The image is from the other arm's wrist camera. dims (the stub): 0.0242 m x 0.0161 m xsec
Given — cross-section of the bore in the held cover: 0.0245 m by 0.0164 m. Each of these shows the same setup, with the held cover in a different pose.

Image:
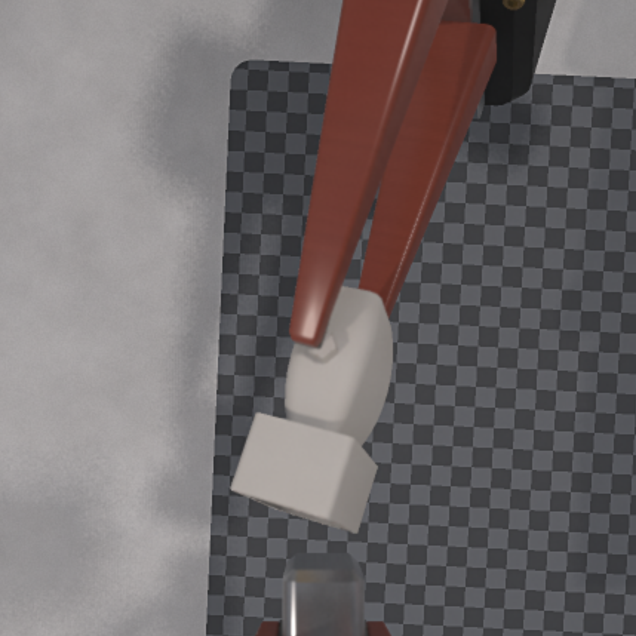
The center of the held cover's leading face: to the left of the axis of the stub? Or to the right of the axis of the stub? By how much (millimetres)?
5.4 mm left
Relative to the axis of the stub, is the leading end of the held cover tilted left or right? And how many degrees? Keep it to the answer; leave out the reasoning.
18° left
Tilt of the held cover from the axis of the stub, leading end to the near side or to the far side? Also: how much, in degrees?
9° to the near side
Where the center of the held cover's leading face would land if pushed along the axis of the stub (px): (297, 558)
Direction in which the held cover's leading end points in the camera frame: [-0.30, 0.94, -0.14]
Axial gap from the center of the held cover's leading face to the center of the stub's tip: 9.6 mm

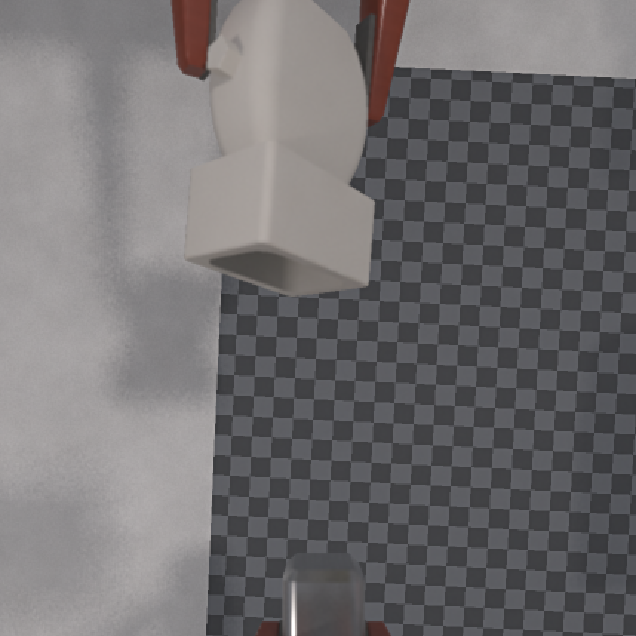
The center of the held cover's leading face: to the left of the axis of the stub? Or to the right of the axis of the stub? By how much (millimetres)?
8.7 mm left
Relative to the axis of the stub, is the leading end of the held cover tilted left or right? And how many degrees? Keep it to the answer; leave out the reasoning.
4° left
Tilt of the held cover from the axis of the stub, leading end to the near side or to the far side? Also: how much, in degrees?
0°
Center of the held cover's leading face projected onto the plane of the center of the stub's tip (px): (279, 573)
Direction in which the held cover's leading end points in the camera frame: [-0.08, 1.00, 0.00]
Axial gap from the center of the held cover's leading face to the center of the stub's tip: 56.7 mm
